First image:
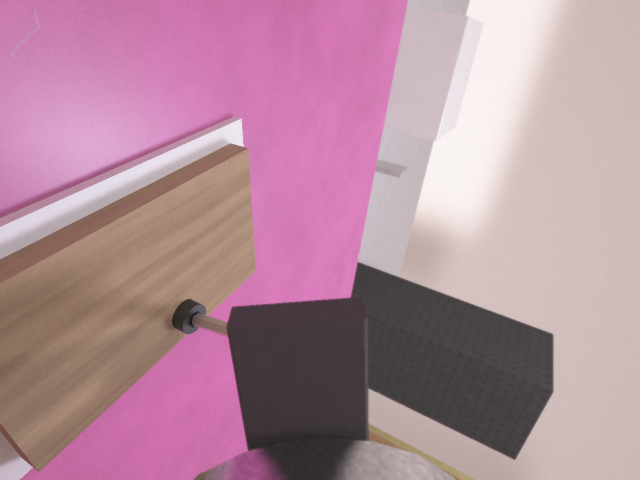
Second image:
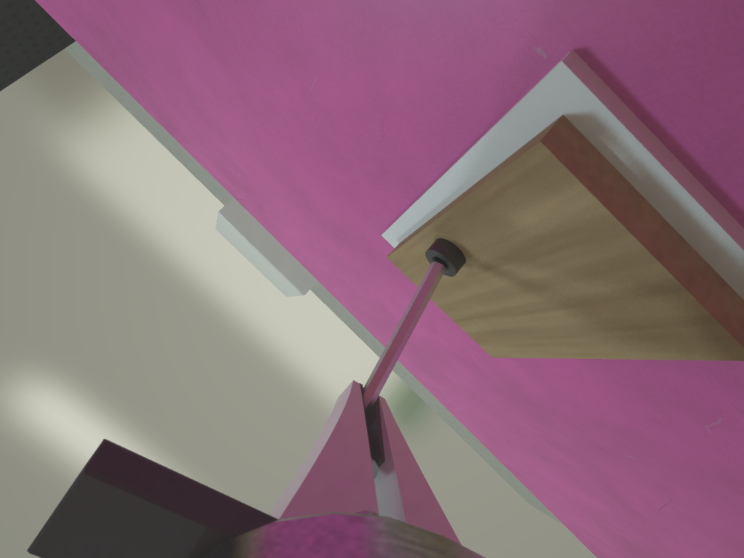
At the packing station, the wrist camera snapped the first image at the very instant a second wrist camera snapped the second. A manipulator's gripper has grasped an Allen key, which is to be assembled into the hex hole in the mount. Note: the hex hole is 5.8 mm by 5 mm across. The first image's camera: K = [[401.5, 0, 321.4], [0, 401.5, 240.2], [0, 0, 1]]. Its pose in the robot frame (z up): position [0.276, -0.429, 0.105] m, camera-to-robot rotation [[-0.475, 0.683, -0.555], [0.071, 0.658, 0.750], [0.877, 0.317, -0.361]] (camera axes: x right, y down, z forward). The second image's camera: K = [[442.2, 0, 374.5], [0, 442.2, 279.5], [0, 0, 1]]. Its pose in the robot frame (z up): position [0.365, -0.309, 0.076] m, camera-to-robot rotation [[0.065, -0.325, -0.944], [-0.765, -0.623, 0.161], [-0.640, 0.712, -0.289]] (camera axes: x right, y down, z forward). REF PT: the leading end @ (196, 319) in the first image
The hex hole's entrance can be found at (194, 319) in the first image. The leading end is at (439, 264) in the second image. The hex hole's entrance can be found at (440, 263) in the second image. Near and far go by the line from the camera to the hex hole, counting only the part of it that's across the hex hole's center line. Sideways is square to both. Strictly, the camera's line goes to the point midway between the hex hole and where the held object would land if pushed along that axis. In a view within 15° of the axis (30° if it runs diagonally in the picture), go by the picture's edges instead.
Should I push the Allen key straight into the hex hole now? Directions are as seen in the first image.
No. Tilt the Allen key's tail end 6.3° down in the image and 9.7° away from the camera, pivoting on its leading end. Roll it 8.8° counterclockwise, as seen from its tail end. Then slide it straight in.
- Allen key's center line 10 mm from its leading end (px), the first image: (216, 325)
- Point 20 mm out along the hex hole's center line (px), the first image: (237, 340)
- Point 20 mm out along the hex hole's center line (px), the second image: (401, 309)
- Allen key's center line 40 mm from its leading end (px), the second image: (379, 376)
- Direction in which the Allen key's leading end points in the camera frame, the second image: [0.48, -0.83, 0.26]
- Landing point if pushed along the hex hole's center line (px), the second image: (440, 263)
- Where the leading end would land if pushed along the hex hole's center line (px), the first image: (195, 318)
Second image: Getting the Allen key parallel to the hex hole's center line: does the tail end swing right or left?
Left
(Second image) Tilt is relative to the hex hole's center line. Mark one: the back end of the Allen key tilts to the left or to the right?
right
